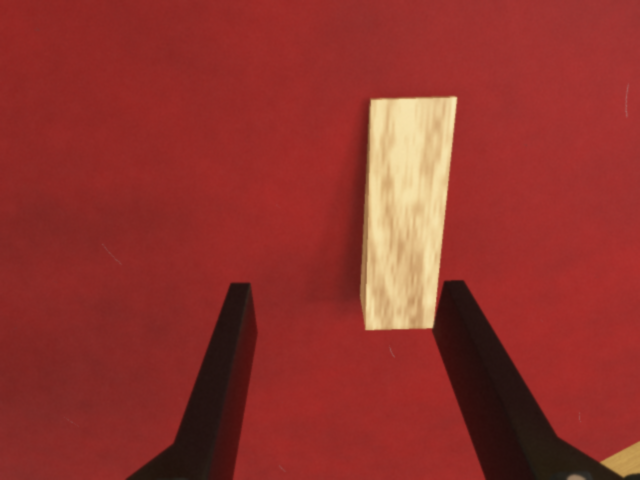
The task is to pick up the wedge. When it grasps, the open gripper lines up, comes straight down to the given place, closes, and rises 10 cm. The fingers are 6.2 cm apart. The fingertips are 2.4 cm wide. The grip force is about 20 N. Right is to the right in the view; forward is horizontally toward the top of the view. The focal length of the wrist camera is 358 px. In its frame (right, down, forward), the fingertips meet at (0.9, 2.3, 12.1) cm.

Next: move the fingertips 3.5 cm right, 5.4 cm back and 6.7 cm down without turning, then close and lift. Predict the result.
It's held firmly, and lifts cleanly.

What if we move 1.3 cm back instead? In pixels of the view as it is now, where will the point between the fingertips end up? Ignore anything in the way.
(344, 335)

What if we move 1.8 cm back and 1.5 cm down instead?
(341, 314)
